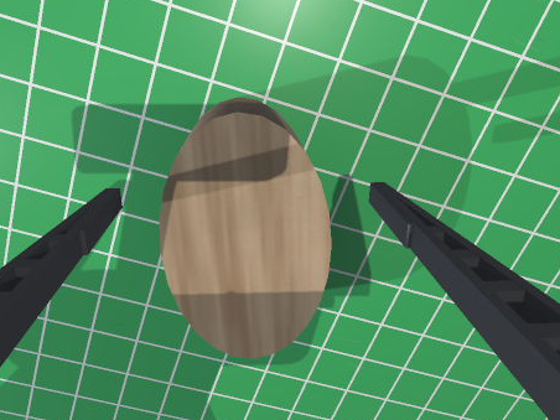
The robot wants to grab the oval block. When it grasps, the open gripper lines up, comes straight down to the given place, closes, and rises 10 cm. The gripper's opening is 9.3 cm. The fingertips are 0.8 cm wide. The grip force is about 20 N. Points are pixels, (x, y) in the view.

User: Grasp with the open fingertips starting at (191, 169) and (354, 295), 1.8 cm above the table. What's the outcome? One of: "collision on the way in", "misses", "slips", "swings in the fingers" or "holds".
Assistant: collision on the way in
